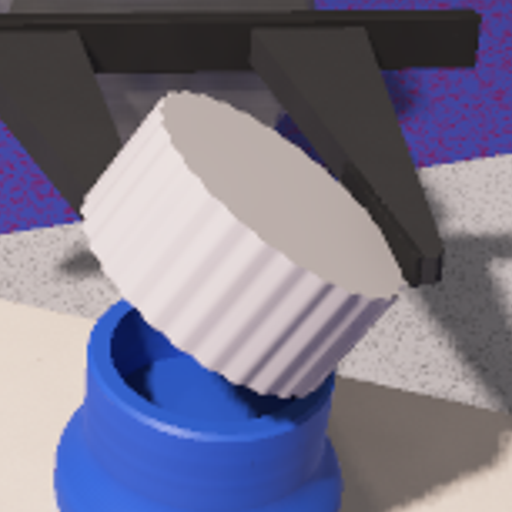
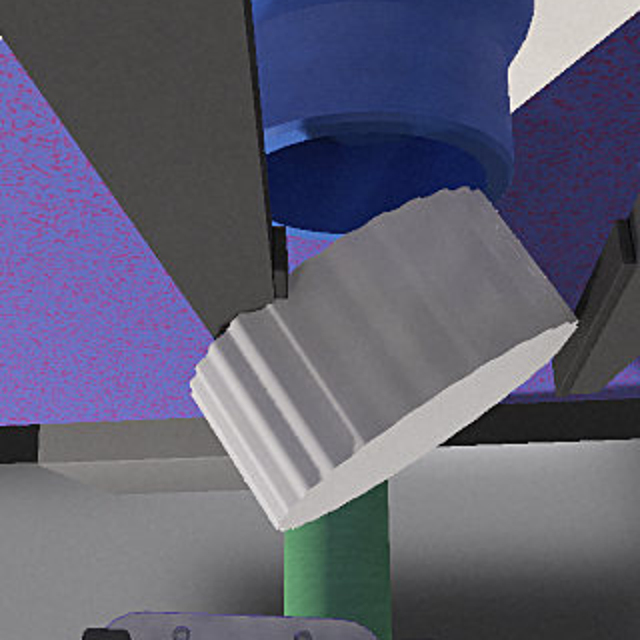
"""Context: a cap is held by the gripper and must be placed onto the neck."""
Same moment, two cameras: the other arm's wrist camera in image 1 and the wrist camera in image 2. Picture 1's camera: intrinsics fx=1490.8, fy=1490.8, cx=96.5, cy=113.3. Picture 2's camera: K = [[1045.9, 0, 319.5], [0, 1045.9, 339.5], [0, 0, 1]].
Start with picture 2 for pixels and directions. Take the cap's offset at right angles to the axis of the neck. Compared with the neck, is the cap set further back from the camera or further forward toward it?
Further back
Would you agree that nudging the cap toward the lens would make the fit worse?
No
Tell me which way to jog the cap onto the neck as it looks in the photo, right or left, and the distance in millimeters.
Right, 2.9 millimeters
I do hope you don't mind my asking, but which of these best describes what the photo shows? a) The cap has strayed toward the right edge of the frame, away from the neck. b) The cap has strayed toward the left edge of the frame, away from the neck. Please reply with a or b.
b
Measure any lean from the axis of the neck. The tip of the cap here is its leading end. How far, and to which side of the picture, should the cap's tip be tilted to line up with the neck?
32° to the right
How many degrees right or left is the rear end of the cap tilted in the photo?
32° right.
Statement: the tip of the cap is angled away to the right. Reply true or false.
false
